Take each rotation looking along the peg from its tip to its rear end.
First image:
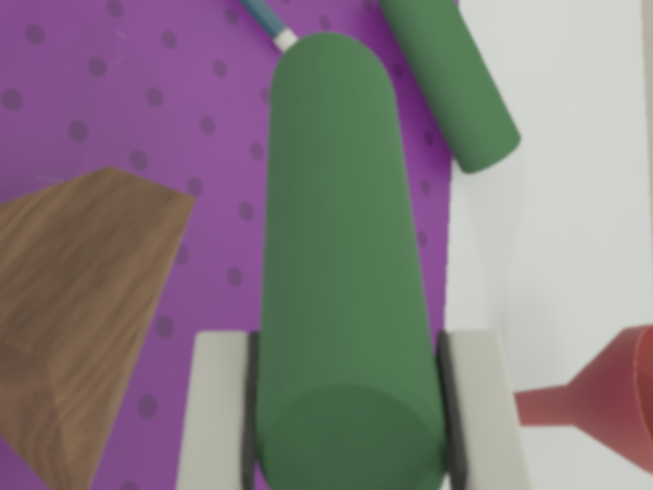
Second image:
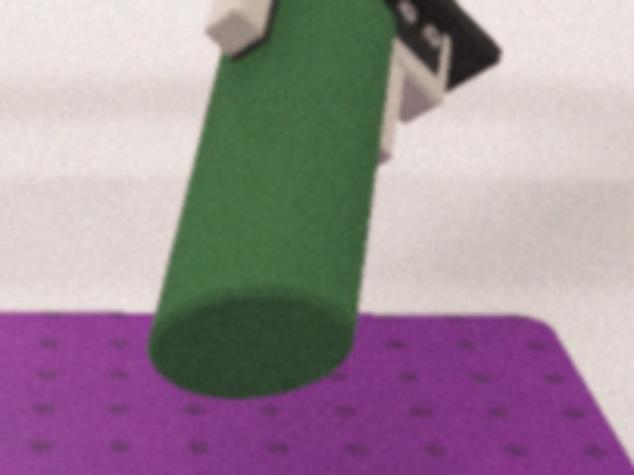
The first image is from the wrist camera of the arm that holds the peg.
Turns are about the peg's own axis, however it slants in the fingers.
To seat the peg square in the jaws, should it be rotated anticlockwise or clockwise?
Anticlockwise

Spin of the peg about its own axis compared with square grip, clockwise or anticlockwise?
Clockwise
